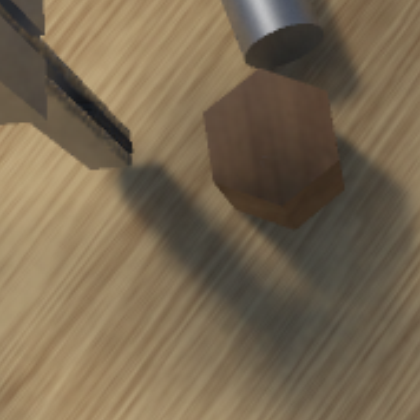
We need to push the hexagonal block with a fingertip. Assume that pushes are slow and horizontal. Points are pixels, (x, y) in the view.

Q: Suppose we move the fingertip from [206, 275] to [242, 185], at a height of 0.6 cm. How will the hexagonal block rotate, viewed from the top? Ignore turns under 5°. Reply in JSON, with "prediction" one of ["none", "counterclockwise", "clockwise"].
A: {"prediction": "clockwise"}
